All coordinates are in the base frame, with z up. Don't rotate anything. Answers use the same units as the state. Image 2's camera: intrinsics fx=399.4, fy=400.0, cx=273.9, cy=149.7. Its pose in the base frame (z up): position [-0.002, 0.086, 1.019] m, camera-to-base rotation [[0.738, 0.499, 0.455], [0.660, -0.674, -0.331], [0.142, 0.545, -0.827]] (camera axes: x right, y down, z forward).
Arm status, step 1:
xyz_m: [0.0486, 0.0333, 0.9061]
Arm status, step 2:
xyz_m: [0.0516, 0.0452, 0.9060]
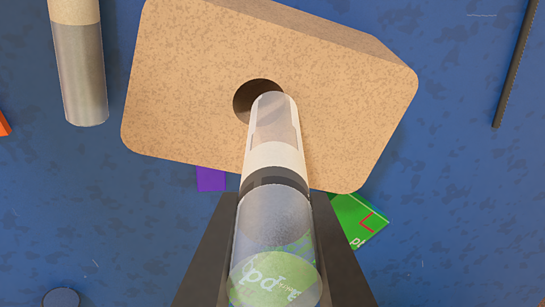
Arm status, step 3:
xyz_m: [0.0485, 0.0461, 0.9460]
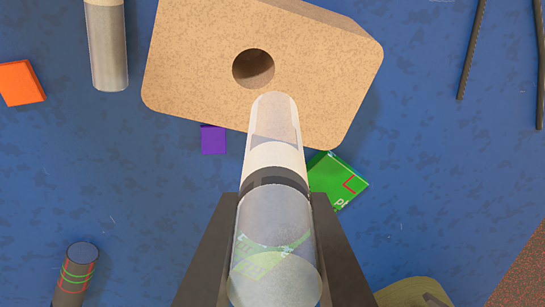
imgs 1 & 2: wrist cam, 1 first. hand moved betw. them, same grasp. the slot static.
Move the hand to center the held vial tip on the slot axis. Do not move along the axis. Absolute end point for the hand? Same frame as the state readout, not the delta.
[0.0459, 0.0437, 0.9460]
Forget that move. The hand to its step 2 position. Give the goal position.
[0.0516, 0.0452, 0.9060]
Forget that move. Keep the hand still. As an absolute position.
[0.0485, 0.0461, 0.9460]
